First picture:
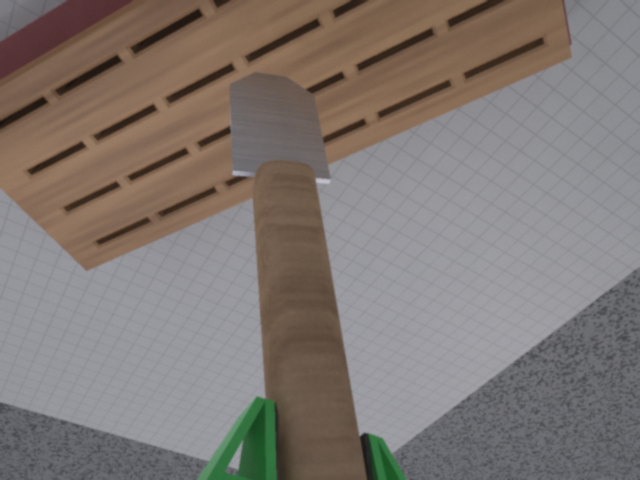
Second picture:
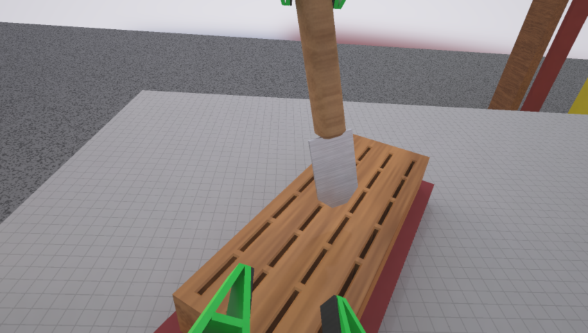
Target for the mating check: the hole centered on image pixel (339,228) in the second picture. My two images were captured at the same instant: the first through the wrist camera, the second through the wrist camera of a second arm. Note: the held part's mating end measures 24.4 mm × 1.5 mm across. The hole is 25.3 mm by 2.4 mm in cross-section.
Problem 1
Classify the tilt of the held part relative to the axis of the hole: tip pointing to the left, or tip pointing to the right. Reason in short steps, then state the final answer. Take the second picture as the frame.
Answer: Tip at (339, 205)
50 mm back along its center line: (328, 120)
If it were straight, that would be at (354, 124)
The difference has a component of 26.4 px to the left
At about 2.05 px/mm, that's 26.4 / 2.05 = 12.9 mm
Its tail end leans asin(12.9 / 50) = 15° that way, so its tip points to the right
=> Right
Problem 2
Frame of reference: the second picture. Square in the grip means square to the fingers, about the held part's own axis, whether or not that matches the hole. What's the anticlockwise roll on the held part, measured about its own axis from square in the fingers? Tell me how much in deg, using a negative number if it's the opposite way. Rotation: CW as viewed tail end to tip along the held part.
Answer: +17
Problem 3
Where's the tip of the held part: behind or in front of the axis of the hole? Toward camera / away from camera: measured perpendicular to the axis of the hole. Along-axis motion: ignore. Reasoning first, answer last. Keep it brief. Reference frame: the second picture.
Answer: The second picture: tip at (339, 205), hole at (339, 228)
The first picture: tip at (270, 75), hole at (282, 41)
Let g be the gap along the axis, d the offset away from the second picture's camera, and s the offset to the right in the second picture
s ≈ -2.4 mm
In the second picture it looks 12.8 mm out along the axis: 0.74 g + 0.68 d + 0.01 s = 12.8
In the first picture it looks -2.2 mm across the axis (right is positive): -0.62 d - 0.79 s = -2.2
Solving: g = 11.3 mm, d = 6.6 mm
=> Behind
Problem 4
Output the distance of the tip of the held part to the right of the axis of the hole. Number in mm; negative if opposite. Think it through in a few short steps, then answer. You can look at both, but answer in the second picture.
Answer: Tip at (339, 205), hole at (339, 228)
Gap along the axis ≈ 11.4 mm
Pushed straight in, it lands at (336, 220)
Its miss has a component of 4.2 px to the left
Scale that way ≈ 1.77 px/mm
Offset = 4.2 / 1.77 = 2.4 mm
=> -2.4
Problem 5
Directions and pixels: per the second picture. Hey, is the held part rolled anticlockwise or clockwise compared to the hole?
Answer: Clockwise
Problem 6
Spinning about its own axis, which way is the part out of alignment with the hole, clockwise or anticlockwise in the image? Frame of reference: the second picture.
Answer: It's out clockwise.
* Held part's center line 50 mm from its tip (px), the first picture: (285, 201)
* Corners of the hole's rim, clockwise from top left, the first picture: (244, 57), (317, 18), (321, 26), (248, 63)
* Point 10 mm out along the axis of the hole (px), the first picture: (280, 52)
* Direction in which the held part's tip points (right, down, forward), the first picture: [-0.13, -0.79, 0.60]
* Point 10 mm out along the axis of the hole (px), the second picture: (341, 215)
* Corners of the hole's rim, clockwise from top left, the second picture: (346, 215), (349, 217), (331, 243), (327, 241)
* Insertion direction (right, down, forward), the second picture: [-0.06, 0.84, 0.54]
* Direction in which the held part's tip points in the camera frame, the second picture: [0.16, 0.90, 0.40]
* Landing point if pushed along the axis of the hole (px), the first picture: (272, 62)
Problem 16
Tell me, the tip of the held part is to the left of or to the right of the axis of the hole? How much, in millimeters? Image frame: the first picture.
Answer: Left, 2.1 mm
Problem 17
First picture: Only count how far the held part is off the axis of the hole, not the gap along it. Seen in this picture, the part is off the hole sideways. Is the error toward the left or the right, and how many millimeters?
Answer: Toward the left, 2.1 mm
